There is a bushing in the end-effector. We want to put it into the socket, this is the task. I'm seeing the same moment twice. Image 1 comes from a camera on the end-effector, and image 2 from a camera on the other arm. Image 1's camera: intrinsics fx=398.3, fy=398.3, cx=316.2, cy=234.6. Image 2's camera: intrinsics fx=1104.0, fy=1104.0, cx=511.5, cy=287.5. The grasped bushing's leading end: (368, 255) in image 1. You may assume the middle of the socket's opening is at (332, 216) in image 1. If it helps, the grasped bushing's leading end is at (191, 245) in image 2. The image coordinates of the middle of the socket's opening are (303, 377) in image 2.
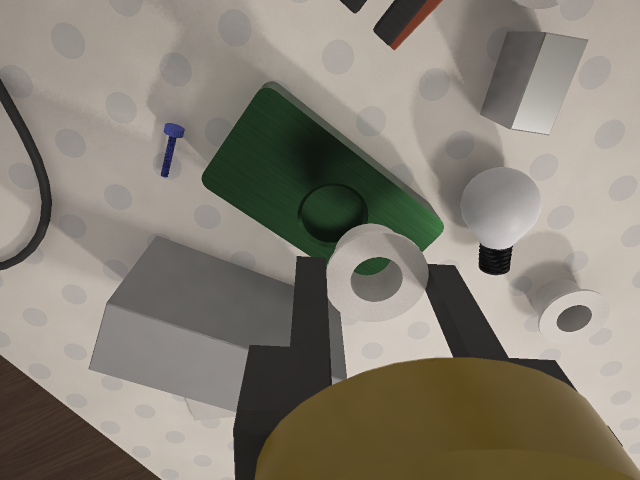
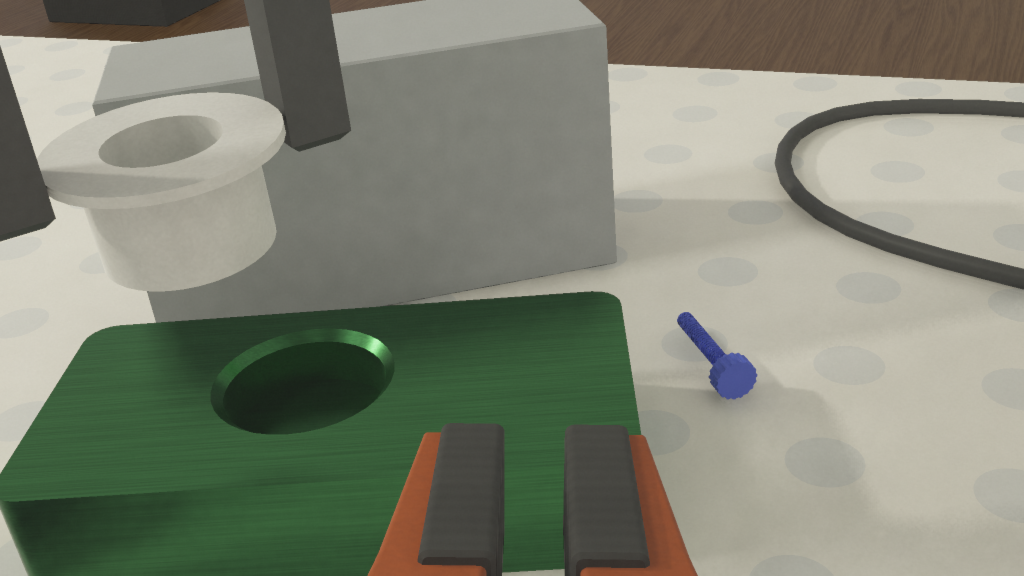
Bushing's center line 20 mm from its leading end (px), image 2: (162, 143)
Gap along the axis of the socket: 34.2 mm
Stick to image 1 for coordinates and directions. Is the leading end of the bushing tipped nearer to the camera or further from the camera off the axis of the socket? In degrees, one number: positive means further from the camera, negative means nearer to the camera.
1
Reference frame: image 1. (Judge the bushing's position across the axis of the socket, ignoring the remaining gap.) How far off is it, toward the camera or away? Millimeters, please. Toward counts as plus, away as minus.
-5.6 mm
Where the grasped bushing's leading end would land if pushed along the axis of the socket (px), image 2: (232, 401)
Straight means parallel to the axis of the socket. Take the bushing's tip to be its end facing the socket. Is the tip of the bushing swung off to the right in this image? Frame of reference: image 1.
No.
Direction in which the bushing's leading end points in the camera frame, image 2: [0.09, 0.84, 0.53]
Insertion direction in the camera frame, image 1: [-0.01, -0.46, 0.89]
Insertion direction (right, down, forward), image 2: [0.09, 0.86, 0.50]
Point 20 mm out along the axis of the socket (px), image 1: (334, 234)
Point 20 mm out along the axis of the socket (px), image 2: (284, 291)
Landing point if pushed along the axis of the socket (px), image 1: (360, 221)
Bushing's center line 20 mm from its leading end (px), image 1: (376, 279)
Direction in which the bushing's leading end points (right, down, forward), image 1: [-0.04, -0.43, 0.90]
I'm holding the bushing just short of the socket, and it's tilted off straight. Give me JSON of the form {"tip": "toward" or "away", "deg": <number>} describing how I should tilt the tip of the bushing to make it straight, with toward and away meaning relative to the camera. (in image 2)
{"tip": "toward", "deg": 2}
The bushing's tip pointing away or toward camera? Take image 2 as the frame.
away
